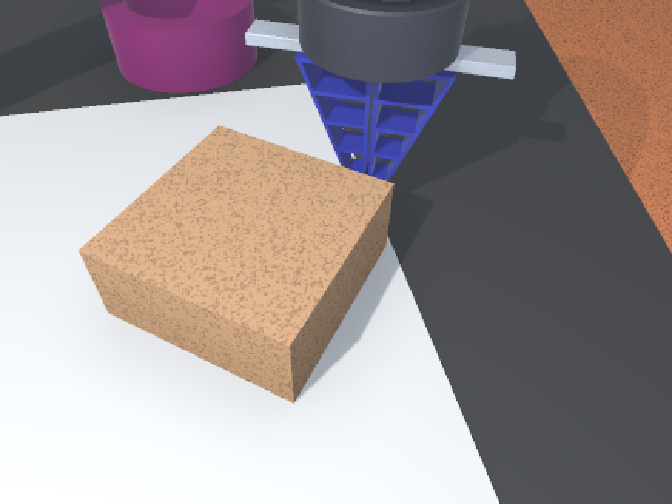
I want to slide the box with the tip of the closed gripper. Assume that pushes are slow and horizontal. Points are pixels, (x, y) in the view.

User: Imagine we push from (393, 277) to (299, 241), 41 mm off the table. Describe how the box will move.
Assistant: It slides along with almost no turn.
